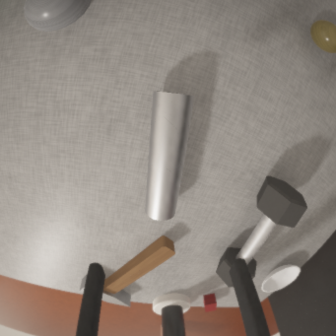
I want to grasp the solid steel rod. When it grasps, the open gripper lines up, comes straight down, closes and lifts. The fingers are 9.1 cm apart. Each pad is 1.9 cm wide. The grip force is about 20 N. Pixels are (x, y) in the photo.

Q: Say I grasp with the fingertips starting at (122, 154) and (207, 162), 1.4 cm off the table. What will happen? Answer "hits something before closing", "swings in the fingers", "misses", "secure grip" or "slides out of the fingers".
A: secure grip
